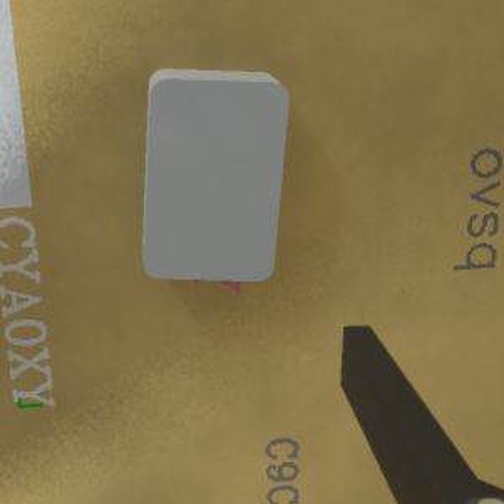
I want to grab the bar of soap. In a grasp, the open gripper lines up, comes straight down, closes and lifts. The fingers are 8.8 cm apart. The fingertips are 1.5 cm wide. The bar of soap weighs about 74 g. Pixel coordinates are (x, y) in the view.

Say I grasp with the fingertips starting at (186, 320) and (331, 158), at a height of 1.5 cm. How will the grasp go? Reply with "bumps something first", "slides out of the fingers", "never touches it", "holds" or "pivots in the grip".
slides out of the fingers
